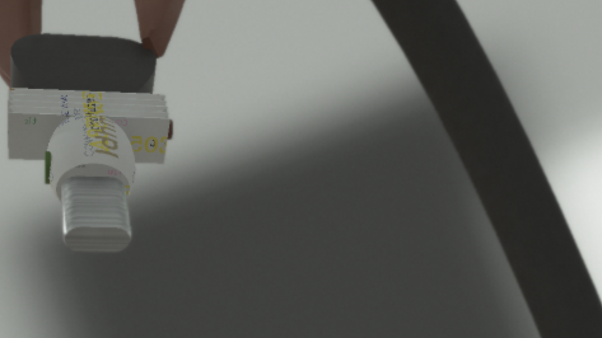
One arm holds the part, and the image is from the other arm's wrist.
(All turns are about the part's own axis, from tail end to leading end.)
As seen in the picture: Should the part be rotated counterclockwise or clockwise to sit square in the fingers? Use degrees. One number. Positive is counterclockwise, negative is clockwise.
28
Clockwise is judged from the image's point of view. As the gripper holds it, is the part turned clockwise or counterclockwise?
Clockwise
